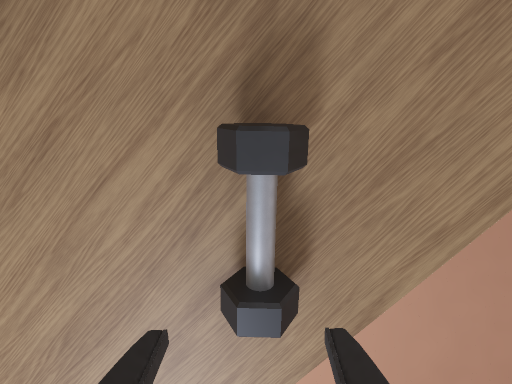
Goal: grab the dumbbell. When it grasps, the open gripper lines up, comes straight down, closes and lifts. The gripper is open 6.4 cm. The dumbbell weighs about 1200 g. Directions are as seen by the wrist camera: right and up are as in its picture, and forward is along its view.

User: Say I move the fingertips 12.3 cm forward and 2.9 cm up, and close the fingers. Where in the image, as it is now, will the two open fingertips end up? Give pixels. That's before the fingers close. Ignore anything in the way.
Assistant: [213, 228] and [289, 226]

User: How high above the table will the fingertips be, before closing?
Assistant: 2.2 cm

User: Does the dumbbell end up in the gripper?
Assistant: Yes.
